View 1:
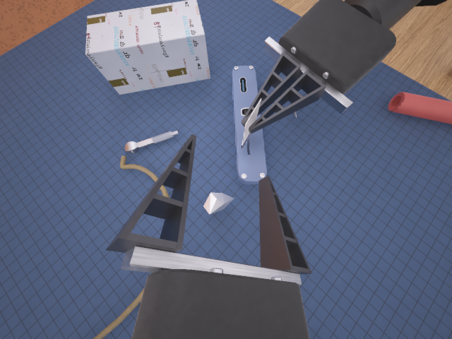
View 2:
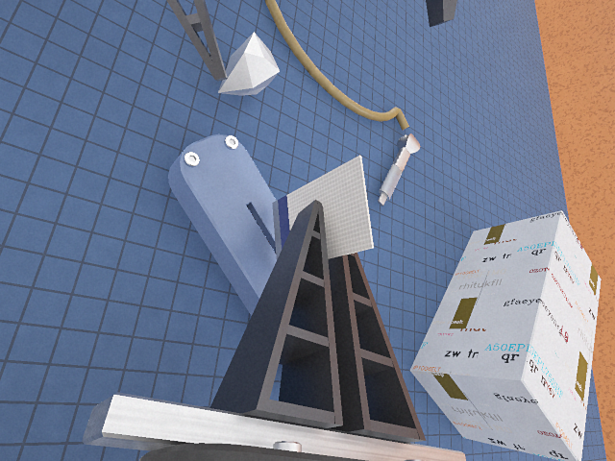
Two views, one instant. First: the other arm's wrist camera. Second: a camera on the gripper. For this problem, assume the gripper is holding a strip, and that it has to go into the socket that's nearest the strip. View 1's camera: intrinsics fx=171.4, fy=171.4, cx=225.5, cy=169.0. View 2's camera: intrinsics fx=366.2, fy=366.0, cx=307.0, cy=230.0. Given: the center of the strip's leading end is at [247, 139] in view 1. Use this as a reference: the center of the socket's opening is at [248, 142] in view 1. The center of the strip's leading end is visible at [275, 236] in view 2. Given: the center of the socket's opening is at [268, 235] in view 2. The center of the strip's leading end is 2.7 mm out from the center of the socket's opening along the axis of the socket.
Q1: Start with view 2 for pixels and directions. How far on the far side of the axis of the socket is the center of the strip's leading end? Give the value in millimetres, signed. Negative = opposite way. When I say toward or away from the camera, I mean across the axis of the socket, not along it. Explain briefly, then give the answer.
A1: View 2: leading end at [275, 236], socket at [268, 235]
View 1: leading end at [247, 139], socket at [248, 142]
Let g be the gap along the axis, d the offset away from view 2's camera, and s the offset downward in view 2
s ≈ 1.7 mm
In view 2 it looks 2.4 mm out along the axis: 0.54 g + 0.84 d - 0.01 s = 2.4
In view 1 it looks -1.3 mm across the axis (right is positive): -0.99 d - 0.11 s = -1.3
Solving: g = 2.7 mm, d = 1.1 mm
Final answer: 1.1
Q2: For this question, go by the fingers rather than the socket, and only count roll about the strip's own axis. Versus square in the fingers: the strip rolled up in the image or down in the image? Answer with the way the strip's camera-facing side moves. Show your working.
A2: Across its leading end, its midline runs from [273, 203] to [278, 271]
Square in the fingers, that would run from [283, 206] to [267, 269]
So it's rolled about 21° down in the image
Final answer: down
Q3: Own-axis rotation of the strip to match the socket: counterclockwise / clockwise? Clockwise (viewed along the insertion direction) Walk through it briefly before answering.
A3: Across its leading end, its midline runs from [273, 203] to [278, 271]
Matched to the socket, that would run from [257, 206] to [293, 266]
So it's rolled about 32° clockwise
Final answer: counterclockwise
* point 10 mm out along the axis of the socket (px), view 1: [249, 137]
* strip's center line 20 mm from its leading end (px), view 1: [249, 129]
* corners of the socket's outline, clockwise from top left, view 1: [245, 130], [248, 130], [250, 154], [247, 154]
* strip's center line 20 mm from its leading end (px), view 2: [307, 224]
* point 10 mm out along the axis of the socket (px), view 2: [282, 229]
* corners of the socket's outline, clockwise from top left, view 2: [246, 204], [251, 202], [289, 264], [284, 267]
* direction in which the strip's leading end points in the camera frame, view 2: [-0.59, 0.22, 0.78]
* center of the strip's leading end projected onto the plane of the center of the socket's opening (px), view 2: [272, 238]
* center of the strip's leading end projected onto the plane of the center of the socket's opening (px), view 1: [247, 140]
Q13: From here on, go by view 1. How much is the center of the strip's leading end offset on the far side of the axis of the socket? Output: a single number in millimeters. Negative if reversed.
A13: 1.5
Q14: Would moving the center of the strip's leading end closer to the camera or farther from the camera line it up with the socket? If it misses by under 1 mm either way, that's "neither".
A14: closer
